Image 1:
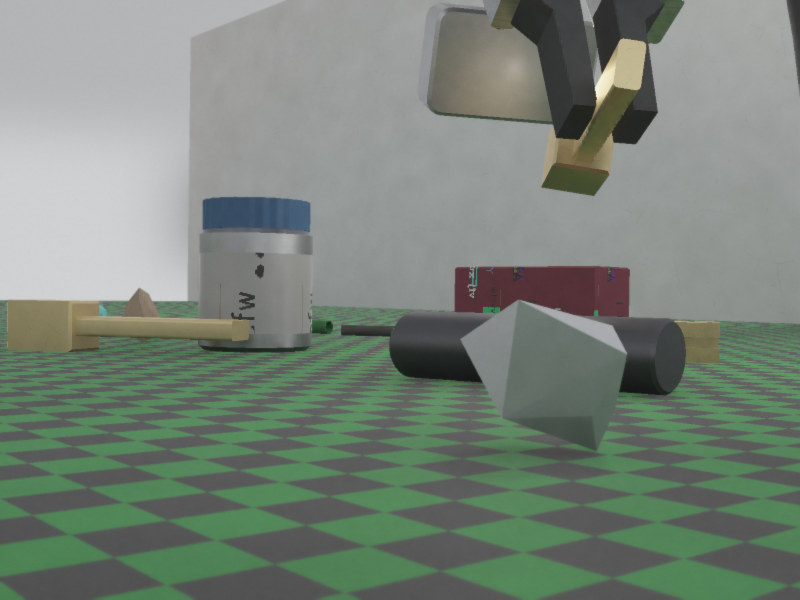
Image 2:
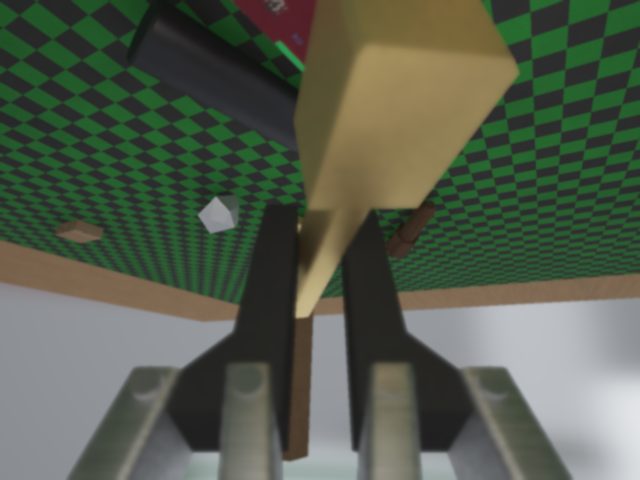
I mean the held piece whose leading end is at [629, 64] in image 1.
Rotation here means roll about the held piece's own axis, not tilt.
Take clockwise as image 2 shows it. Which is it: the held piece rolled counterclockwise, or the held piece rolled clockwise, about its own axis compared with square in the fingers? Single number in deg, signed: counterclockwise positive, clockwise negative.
9
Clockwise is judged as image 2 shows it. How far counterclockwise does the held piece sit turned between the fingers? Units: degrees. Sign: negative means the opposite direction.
9
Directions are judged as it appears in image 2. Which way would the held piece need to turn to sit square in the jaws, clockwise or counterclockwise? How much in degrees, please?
clockwise, 9°
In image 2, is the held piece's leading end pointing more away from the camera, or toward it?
away
